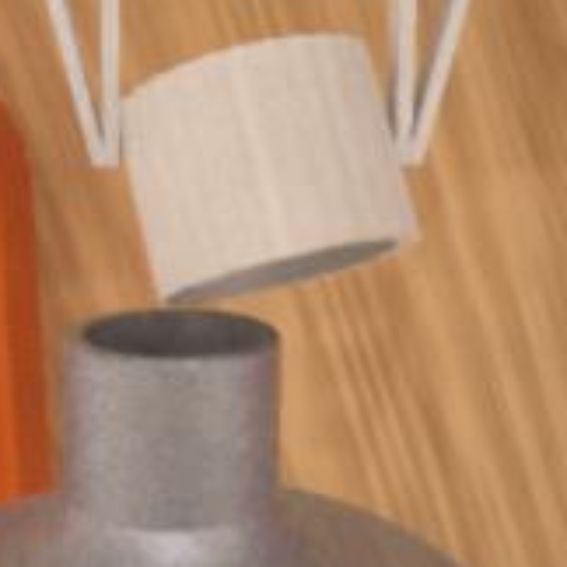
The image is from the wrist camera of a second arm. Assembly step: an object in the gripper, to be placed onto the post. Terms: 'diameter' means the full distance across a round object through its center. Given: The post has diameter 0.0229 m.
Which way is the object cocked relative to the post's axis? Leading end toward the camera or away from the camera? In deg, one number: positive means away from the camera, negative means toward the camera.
-19.0
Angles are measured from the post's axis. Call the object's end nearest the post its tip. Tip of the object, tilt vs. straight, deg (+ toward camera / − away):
19.0°
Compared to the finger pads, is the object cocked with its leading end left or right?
Right
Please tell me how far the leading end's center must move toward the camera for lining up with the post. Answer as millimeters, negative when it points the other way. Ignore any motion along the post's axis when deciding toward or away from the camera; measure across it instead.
3.4
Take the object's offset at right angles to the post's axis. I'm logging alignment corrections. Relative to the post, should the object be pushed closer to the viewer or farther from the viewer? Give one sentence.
It should be pushed closer to the viewer.
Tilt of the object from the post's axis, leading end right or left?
Right
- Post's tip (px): [171, 332]
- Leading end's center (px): [289, 272]
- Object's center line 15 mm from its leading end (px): [254, 137]
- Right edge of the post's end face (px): [277, 333]
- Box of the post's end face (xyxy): [65, 308, 277, 361]
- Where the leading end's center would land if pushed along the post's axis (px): [288, 325]
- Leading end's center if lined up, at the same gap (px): [171, 278]
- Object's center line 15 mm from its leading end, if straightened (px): [291, 129]
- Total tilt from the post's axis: 23.6°
